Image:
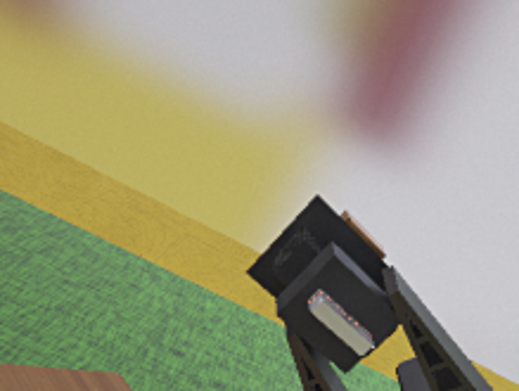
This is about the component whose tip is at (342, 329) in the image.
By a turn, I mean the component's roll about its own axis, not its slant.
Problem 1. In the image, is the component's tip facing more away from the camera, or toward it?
Toward
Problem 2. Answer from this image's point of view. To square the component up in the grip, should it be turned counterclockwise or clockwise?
Clockwise
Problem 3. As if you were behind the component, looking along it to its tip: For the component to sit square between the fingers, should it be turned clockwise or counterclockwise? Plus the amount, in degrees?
21 degrees counterclockwise
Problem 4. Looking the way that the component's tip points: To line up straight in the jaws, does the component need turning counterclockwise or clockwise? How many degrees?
21 degrees counterclockwise
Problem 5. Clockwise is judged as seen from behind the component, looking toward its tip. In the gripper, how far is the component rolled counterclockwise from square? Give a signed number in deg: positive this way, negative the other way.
-21
